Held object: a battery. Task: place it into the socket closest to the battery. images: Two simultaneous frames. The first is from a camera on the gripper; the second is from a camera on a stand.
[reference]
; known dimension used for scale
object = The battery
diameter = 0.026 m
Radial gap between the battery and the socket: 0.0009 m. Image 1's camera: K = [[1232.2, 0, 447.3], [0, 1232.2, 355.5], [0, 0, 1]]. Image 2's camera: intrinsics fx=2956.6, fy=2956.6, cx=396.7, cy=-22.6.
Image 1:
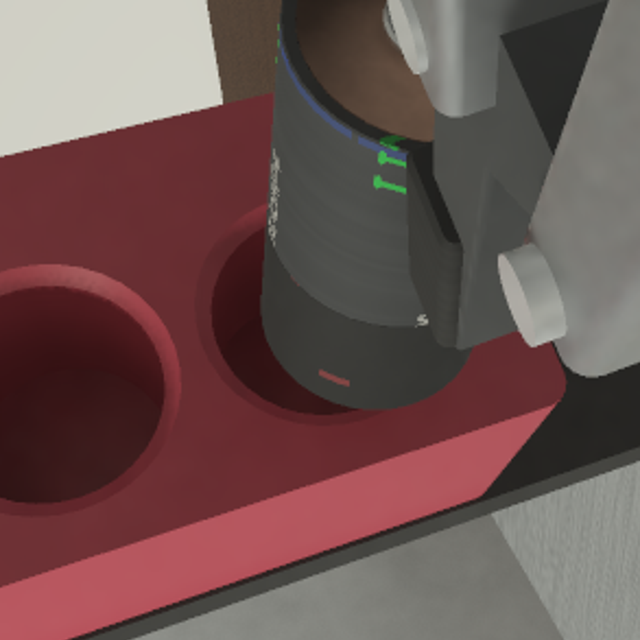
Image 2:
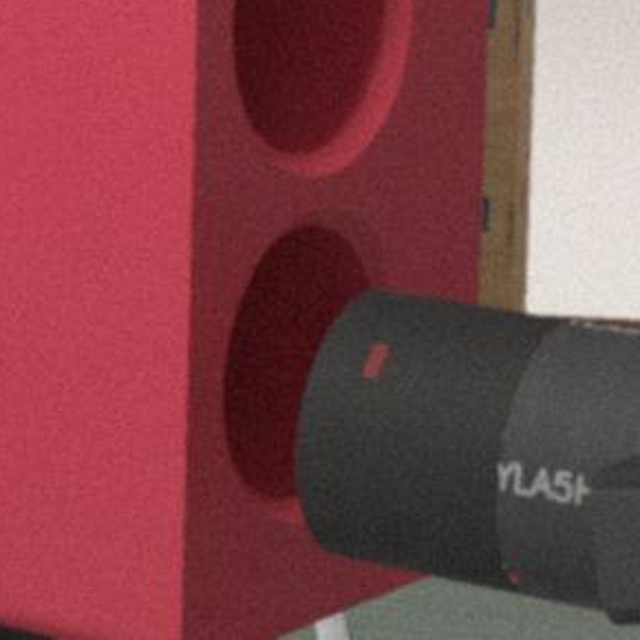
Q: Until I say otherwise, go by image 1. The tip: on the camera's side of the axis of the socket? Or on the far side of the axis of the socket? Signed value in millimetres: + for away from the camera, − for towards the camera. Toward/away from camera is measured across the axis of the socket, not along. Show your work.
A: Image 1: tip at [370, 312], socket at [322, 306]
Image 2: tip at [357, 421], socket at [316, 364]
Let g be the gap along the axis, d the offset away from image 1's camera, and s the offset to the right in image 1
s ≈ 5.9 mm
In image 1 it looks 0.4 mm out along the axis: 0.39 g + 0.92 d - 0.04 s = 0.4
In image 2 it looks 4.9 mm out along the axis: 0.84 g + 0.52 d - 0.17 s = 4.9
Solving: g = 8.9 mm, d = -3.1 mm
Answer: -3.1
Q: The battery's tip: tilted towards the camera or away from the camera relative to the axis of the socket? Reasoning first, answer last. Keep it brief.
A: If it were straight, the battery would be seen about 23° from end-on
It's seen about 29° from end-on
Its rear end leans 29 - 23 = 6° away from the camera, so its tip points towards the camera
Answer: Towards
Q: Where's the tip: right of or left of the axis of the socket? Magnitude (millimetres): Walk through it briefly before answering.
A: Tip at [370, 312], socket at [322, 306]
Gap along the axis ≈ 8.9 mm
Pushed straight in, it lands at [362, 338]
Its miss has a component of 47.2 px right
Scale that way ≈ 7.93 px/mm
Offset = 47.2 / 7.93 = 6.0 mm
Answer: Right, 6.0 mm
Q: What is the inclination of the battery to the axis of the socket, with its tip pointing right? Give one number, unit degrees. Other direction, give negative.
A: 1
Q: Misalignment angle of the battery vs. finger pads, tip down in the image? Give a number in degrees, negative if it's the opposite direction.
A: 6
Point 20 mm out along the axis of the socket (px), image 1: [335, 237]
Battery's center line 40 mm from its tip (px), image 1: [418, 103]
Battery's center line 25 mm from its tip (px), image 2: [595, 465]
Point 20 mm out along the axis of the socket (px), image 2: [487, 393]
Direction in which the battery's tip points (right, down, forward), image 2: [-0.89, -0.10, 0.45]
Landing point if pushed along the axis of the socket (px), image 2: [282, 408]
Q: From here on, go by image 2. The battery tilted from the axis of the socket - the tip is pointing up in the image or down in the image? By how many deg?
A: 0°
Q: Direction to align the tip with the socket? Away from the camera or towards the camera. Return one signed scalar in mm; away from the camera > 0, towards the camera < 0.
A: 4.6
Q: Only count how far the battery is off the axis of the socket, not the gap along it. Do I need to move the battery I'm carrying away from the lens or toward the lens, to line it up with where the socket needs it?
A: I need to move it away from the lens.
